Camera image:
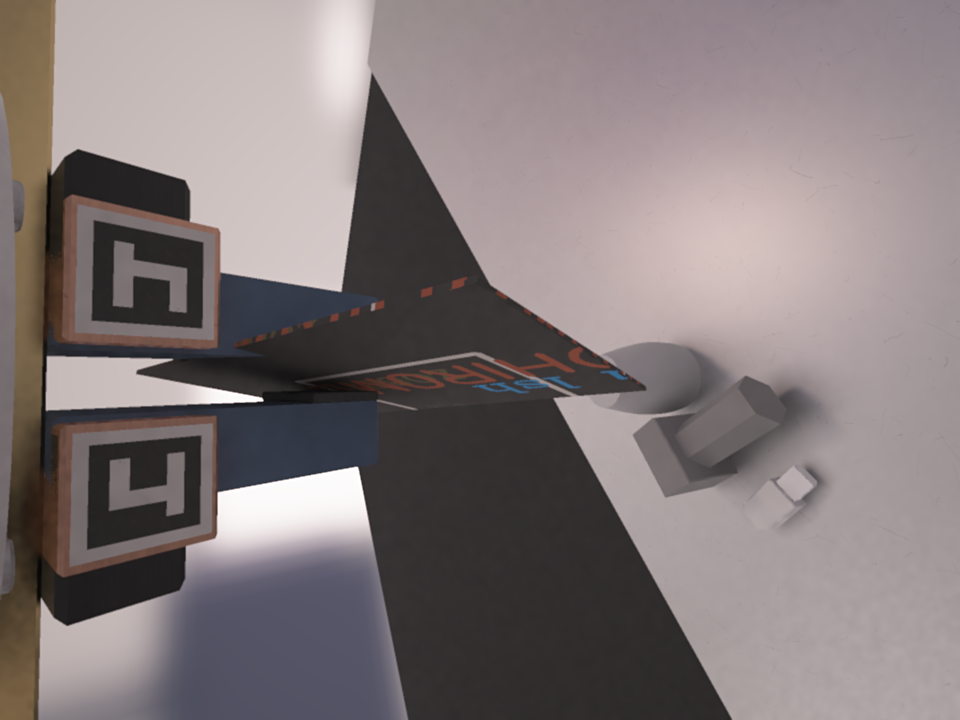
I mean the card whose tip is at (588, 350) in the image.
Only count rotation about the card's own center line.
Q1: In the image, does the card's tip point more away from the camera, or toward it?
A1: Toward

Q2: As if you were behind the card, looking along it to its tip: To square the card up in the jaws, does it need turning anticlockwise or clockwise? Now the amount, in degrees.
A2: Clockwise, 13°
